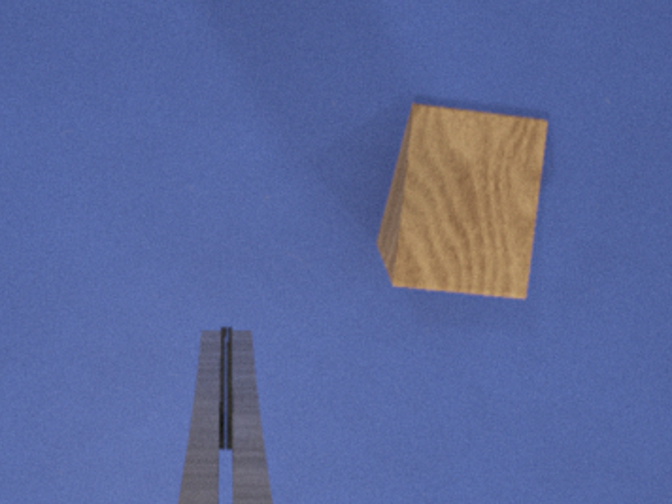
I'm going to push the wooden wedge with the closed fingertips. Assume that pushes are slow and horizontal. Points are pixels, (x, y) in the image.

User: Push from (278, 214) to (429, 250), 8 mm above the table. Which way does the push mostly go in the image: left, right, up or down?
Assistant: right

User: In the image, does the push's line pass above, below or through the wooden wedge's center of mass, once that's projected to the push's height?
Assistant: Below it

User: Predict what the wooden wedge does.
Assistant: It slides, and turns counterclockwise by about 25° (seen from above).
